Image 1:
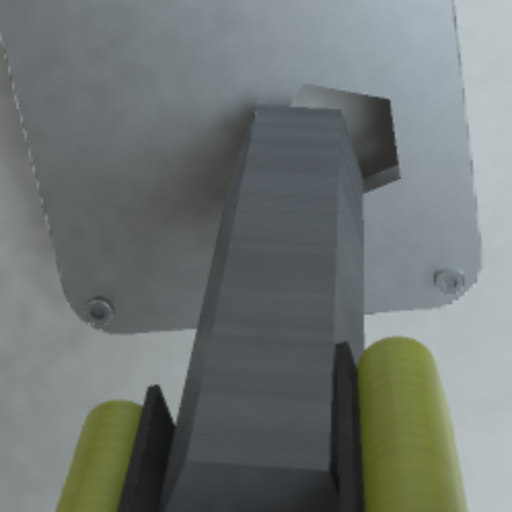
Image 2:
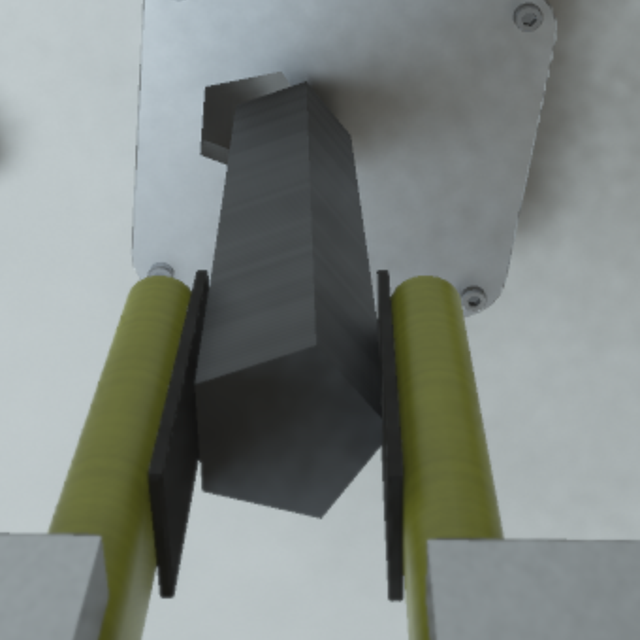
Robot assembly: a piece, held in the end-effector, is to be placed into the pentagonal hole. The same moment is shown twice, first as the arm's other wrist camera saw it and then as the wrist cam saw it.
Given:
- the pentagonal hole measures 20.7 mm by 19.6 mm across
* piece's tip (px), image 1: (297, 157)
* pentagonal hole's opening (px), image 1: (336, 145)
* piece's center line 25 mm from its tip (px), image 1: (286, 260)
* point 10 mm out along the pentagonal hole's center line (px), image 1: (333, 175)
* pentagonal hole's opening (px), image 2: (255, 125)
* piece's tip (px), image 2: (288, 137)
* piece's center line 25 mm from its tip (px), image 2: (287, 217)
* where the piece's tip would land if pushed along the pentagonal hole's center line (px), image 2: (288, 128)
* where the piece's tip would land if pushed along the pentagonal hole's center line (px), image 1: (299, 149)

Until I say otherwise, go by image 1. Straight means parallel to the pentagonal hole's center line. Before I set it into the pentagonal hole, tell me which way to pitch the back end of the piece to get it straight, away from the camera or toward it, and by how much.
Toward the camera by 5°

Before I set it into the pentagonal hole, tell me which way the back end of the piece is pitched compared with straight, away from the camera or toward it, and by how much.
Away from the camera by 5°

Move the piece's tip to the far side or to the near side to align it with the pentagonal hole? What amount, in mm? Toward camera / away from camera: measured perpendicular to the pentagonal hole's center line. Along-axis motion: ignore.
1.4 mm to the near side

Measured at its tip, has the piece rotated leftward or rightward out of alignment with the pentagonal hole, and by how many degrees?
Leftward, 2°

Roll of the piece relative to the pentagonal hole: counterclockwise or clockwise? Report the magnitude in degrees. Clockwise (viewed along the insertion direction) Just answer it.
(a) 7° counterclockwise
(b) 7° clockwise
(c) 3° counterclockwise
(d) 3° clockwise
a

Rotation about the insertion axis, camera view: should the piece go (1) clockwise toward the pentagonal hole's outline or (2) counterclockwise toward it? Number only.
1

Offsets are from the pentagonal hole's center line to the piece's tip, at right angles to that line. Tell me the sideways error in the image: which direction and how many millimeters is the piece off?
Left, 5.3 mm

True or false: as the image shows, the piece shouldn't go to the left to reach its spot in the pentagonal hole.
True

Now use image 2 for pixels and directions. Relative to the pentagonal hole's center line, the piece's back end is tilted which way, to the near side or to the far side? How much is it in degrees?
5° to the near side

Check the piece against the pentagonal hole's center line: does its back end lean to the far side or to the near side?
near side
